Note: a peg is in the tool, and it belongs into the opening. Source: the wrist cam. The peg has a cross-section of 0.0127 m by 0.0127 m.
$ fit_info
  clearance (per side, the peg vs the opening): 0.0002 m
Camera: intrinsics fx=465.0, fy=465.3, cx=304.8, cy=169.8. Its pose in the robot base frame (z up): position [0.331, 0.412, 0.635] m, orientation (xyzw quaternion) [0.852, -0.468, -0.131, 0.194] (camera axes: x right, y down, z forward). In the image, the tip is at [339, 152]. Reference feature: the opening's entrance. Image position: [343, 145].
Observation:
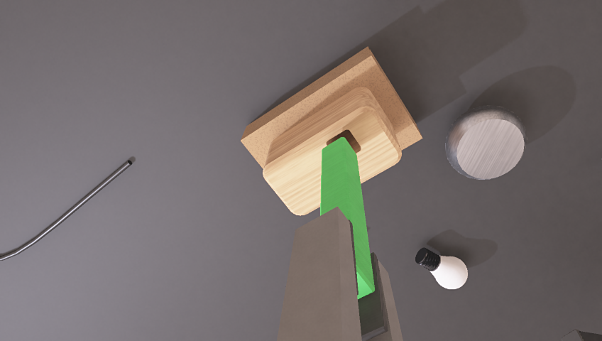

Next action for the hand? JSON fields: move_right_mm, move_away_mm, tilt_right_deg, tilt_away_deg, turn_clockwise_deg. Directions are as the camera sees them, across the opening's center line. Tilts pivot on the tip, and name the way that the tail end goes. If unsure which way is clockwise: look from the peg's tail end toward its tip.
{"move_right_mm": 2.3, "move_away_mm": -0.1, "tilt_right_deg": 0, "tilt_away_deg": 0, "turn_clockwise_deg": 0}
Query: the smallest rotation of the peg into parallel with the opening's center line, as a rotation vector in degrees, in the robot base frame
[0, 0, 0]
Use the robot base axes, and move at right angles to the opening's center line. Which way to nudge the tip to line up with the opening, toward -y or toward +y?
-y
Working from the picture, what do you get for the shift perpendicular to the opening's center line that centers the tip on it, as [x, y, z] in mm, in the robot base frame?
[1.4, -1.8, 0.0]
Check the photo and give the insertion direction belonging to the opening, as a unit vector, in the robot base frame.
[0.00, 0.00, -1.00]
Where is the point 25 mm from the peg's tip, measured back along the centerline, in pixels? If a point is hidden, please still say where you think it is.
[340, 177]
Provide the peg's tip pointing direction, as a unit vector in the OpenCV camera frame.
[0.04, -0.45, 0.89]
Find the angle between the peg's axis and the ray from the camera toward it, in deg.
24.8°
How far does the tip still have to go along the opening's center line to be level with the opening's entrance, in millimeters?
7.0 mm
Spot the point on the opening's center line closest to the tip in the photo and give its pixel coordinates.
[344, 152]
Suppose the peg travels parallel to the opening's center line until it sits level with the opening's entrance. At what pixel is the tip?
[338, 146]
